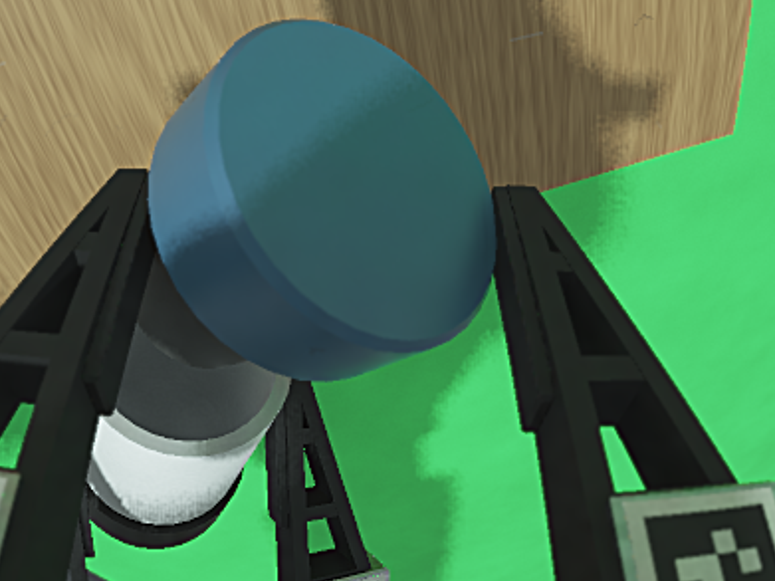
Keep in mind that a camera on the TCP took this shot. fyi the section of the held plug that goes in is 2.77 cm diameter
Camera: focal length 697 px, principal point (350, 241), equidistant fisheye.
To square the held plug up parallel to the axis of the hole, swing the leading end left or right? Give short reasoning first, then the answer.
Leading end at (201, 289)
30 mm back along its center line: (317, 208)
If it were straight, that would be at (245, 150)
The difference has a component of 85.8 px right
At about 8.72 px/mm, that's 85.8 / 8.72 = 9.8 mm
Its back end leans asin(9.8 / 30) = 19° that way, so its leading end points left
=> Right
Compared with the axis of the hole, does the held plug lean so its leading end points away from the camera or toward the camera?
Away
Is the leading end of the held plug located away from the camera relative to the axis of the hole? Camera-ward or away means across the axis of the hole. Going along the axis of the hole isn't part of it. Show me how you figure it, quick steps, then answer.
Leading end at (201, 289), hole at (185, 351)
Gap along the axis ≈ 5.7 mm
Pushed straight in, it lands at (195, 309)
Its miss has a component of 43.3 px away from the camera
Scale that way ≈ 5.69 px/mm
Offset = 43.3 / 5.69 = 7.6 mm
=> Yes
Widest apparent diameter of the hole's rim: 189 px
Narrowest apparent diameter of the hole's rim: 165 px
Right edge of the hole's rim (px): (275, 378)
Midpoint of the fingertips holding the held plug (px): (326, 196)
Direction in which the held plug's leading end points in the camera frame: [-0.60, 0.36, 0.71]
